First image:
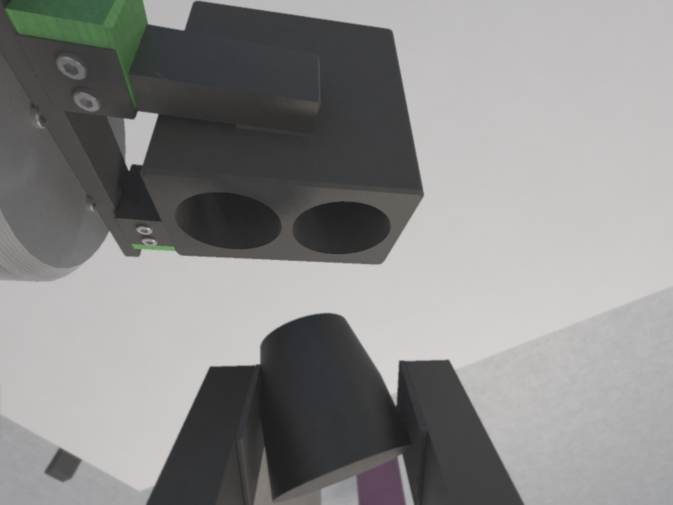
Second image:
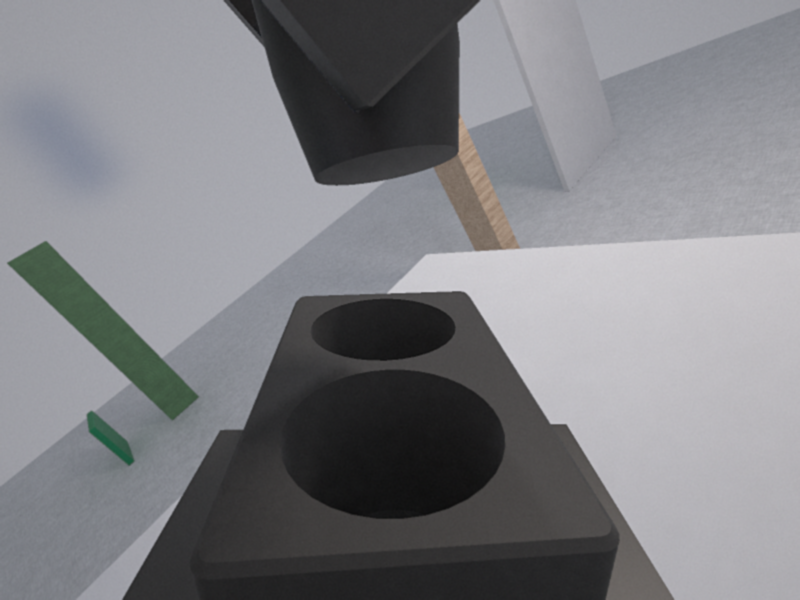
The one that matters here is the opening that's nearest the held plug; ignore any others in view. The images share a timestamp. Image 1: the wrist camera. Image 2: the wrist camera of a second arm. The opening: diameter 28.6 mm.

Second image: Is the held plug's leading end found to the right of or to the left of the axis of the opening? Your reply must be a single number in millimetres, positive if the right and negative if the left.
1.1

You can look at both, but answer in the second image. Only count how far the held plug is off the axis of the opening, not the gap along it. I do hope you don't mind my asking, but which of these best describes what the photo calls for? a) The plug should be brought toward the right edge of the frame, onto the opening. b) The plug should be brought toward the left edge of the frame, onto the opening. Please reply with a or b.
b

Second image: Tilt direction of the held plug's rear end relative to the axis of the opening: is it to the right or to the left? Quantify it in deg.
10° left

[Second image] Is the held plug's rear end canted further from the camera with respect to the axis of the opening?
Yes

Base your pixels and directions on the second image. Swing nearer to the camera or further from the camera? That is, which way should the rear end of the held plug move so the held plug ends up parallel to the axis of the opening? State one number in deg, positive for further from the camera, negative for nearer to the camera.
-15

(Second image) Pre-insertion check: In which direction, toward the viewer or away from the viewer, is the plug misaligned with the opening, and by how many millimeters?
Toward the viewer, 10.2 mm

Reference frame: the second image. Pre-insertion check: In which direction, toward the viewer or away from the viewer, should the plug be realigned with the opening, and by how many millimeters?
Away from the viewer, 10.2 mm
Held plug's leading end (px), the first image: (304, 336)
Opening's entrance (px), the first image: (341, 230)
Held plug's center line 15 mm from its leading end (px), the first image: (323, 398)
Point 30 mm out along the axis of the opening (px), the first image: (346, 333)
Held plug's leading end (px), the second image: (386, 167)
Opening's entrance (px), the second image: (383, 324)
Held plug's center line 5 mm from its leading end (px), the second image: (380, 134)
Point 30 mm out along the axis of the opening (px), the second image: (380, 168)
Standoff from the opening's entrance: 30.9 mm
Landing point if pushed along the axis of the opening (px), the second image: (389, 349)
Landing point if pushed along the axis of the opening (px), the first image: (305, 230)

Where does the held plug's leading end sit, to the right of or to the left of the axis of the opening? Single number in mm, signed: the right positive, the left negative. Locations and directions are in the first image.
-10.2

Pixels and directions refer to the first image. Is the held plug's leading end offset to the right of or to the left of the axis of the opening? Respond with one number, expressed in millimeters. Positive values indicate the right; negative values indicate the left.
-10.2

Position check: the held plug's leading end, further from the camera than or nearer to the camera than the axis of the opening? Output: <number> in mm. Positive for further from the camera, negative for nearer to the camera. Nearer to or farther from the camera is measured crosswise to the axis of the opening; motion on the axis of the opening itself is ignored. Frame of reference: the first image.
-0.8

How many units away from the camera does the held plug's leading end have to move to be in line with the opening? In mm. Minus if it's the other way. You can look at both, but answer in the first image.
0.8
